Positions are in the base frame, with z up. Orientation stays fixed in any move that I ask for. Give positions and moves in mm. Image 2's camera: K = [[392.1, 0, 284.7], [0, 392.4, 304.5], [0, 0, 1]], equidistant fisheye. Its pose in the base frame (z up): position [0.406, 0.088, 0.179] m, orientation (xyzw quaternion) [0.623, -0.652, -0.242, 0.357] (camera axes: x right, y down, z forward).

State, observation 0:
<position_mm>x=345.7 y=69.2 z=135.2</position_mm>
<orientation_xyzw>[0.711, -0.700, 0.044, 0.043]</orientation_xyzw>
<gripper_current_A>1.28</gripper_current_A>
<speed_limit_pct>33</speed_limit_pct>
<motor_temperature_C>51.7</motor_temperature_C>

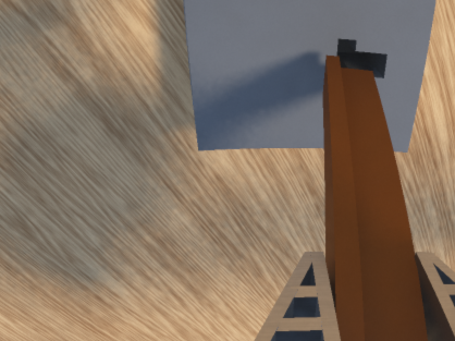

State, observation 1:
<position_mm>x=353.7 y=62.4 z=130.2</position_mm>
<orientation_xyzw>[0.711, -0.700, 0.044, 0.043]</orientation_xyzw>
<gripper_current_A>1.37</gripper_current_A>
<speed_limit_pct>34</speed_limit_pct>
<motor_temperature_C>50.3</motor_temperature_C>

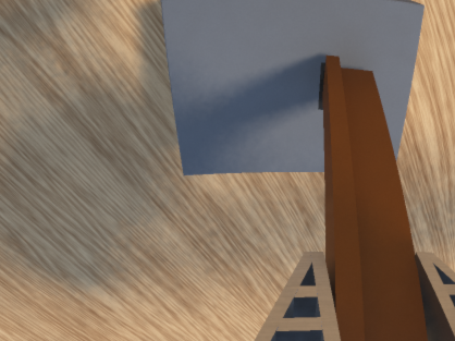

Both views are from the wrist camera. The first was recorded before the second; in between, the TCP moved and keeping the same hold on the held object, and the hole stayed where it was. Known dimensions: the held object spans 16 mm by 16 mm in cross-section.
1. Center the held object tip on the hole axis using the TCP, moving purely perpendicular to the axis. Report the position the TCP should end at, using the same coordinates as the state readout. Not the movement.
x=348.9 y=62.3 z=130.2

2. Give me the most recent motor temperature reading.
50.3 C
